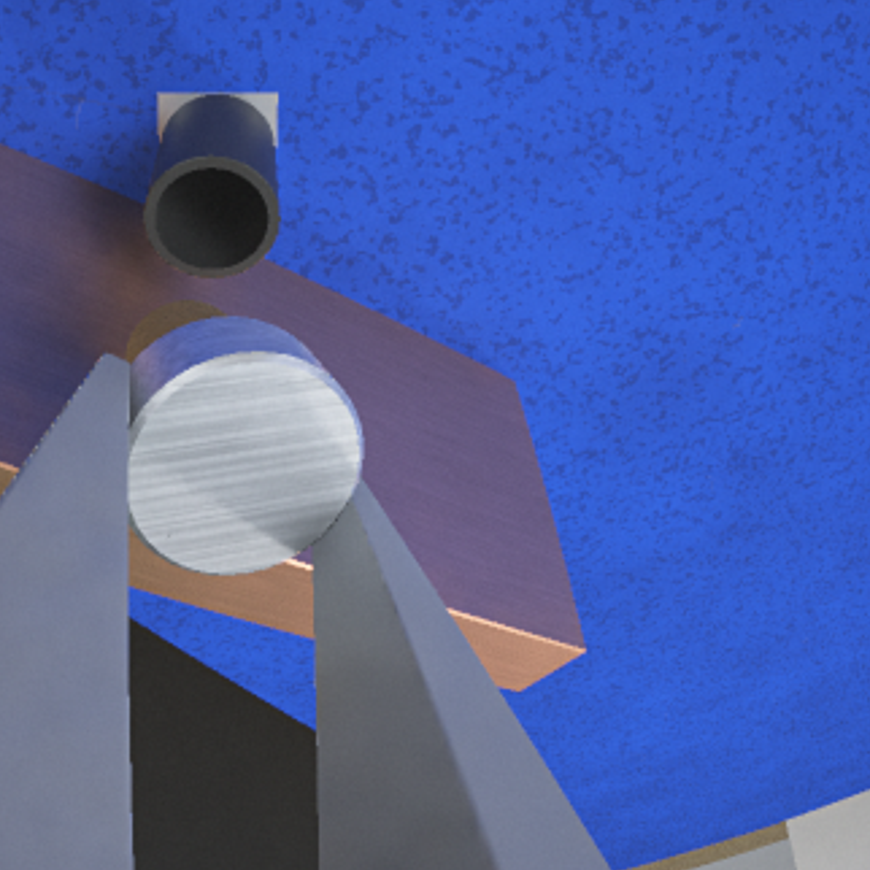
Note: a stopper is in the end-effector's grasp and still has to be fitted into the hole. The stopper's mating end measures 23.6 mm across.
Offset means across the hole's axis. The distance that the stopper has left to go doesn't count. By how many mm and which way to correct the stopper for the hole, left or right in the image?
2.8 mm right

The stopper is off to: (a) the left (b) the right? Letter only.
a

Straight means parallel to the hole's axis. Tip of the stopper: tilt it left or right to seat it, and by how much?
Right by 13°

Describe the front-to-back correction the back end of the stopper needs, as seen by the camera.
Leaning away from the camera

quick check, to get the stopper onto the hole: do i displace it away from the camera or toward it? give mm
toward the camera, 4.9 mm
